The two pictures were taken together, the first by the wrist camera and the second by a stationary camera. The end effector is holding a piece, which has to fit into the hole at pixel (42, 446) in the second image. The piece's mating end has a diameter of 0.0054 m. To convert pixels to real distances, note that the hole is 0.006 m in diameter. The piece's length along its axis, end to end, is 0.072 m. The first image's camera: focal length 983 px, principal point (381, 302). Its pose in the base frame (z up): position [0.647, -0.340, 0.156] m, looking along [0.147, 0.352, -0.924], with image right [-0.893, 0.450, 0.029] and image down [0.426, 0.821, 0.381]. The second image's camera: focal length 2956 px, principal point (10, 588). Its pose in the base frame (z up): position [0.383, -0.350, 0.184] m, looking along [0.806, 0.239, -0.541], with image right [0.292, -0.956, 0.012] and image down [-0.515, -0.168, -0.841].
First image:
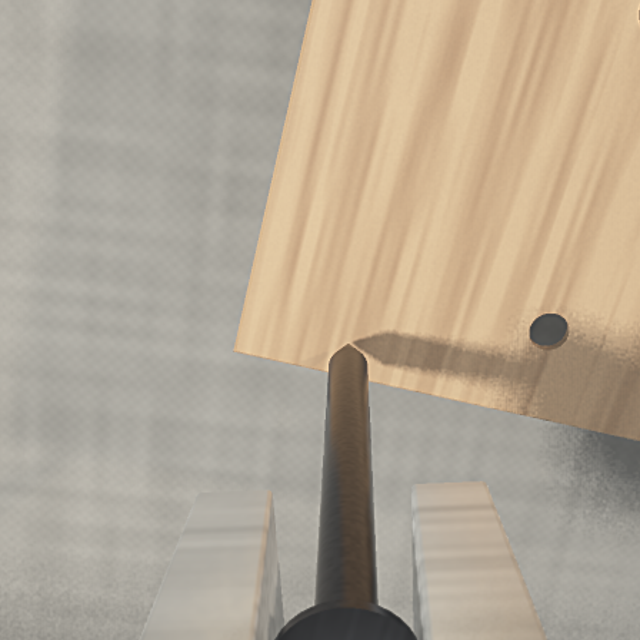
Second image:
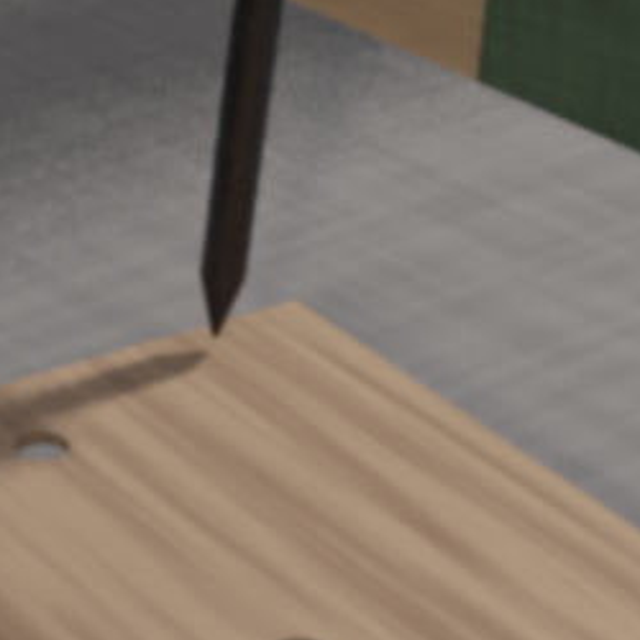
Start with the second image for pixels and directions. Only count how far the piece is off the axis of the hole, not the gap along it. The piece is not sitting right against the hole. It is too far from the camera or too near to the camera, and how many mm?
Too far from the camera, by 23.1 mm.
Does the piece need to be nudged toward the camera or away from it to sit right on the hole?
Toward it
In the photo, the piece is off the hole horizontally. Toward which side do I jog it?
The left side
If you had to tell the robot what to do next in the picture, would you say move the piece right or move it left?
I'd say move it left.
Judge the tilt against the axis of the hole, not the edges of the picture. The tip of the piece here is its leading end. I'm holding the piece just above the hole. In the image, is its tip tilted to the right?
No
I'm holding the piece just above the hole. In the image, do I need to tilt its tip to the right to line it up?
Yes
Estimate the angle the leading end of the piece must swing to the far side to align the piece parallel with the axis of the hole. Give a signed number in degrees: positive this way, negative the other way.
-3
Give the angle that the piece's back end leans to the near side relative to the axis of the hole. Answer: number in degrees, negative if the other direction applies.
3
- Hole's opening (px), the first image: (549, 331)
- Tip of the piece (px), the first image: (348, 346)
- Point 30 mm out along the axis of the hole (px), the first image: (596, 435)
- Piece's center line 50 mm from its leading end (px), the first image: (347, 525)
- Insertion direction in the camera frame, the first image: [-0.03, -0.38, 0.92]
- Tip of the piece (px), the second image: (214, 336)
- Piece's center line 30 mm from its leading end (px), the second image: (246, 97)
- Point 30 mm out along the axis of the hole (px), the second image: (48, 191)
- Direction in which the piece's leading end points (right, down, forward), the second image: [-0.07, 0.81, 0.59]
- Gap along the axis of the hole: 1.8 mm
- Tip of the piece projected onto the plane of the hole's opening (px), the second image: (214, 350)
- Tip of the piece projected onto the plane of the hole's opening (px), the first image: (348, 340)
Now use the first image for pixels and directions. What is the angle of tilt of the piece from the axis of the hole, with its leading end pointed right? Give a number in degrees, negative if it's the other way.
-1
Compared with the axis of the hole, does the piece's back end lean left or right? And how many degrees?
Right, 1 deg
